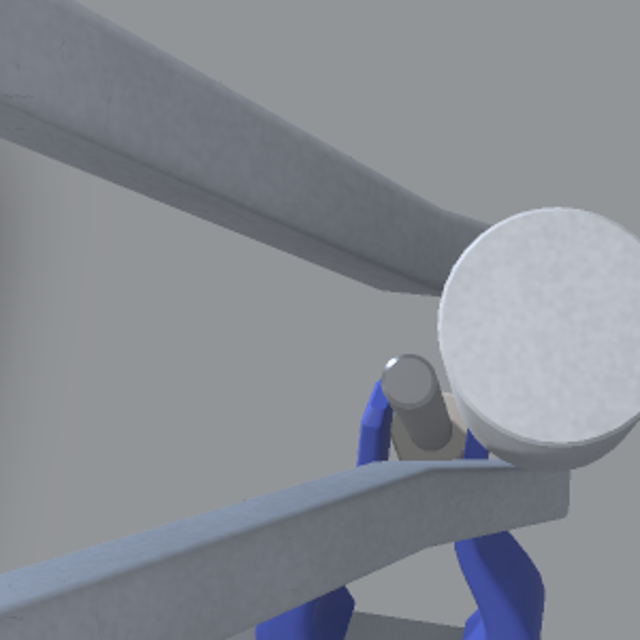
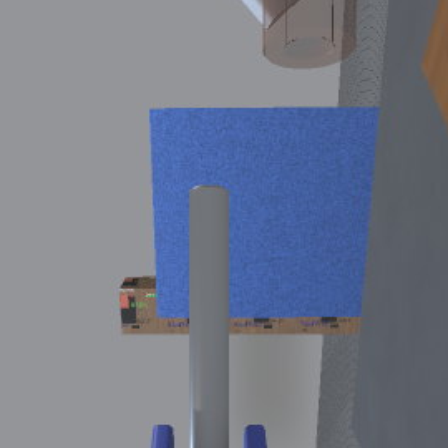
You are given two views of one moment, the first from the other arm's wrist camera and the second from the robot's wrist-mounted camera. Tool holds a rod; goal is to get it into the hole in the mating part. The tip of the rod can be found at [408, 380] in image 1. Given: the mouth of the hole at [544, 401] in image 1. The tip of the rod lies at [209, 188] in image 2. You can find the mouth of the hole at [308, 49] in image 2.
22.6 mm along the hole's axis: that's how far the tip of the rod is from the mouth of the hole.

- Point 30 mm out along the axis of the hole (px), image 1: [539, 428]
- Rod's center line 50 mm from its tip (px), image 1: [429, 426]
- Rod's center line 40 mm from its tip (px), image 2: [209, 419]
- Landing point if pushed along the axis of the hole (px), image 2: [209, 56]
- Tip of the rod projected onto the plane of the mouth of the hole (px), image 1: [394, 353]
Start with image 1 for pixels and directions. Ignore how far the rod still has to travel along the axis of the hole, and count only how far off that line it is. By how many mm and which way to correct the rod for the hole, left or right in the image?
16.2 mm right
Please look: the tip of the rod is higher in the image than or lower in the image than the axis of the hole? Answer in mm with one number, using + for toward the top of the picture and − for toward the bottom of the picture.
+5.0
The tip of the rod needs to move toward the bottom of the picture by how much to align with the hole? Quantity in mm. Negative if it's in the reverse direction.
+5.0
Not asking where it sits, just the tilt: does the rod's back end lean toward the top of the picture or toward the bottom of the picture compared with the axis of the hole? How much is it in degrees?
Down, 1 degree
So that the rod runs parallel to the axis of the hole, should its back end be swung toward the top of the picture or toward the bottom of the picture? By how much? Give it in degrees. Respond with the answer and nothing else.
Up, 1 degree
